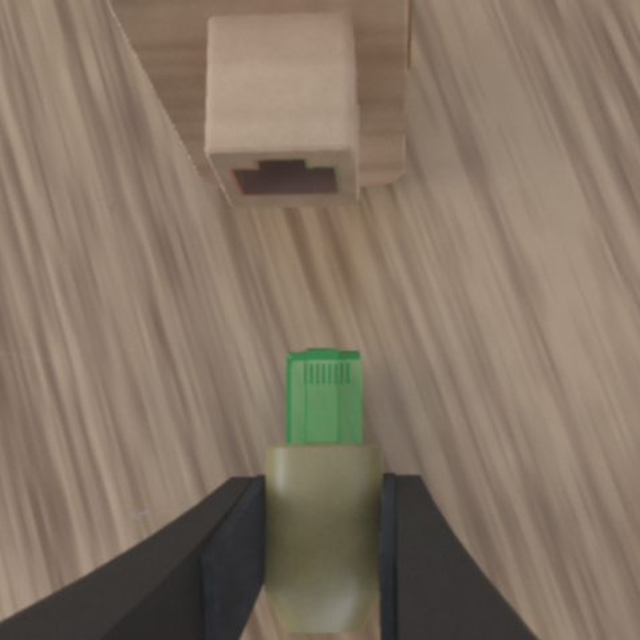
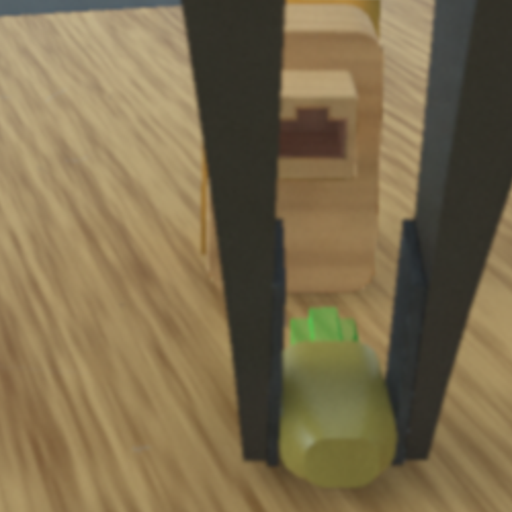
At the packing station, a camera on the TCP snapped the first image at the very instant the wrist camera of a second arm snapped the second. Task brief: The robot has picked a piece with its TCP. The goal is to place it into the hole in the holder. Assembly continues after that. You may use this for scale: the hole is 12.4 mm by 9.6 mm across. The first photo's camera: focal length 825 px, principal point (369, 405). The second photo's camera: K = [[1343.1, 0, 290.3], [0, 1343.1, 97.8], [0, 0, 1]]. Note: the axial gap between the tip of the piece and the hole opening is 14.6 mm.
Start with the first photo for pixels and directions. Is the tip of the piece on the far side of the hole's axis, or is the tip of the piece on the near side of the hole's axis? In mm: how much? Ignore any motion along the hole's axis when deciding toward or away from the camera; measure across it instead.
far side, 33 mm
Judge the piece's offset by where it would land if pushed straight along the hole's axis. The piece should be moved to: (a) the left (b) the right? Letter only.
a
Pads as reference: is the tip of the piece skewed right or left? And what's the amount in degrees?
0.0°
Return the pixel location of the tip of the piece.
(324, 355)
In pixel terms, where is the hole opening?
(286, 181)
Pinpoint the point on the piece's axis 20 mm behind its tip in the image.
(324, 480)
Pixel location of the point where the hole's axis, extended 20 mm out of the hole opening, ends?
(285, 336)
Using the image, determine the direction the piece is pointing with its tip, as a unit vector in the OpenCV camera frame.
[-0.01, -0.98, 0.17]
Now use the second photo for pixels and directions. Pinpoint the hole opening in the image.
(311, 138)
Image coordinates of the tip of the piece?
(322, 334)
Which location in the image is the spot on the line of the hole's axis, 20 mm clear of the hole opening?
(318, 175)
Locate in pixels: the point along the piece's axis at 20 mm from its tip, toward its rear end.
(330, 388)
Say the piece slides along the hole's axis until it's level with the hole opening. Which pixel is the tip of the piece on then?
(317, 299)
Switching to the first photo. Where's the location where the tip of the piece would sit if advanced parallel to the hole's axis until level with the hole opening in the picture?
(324, 269)
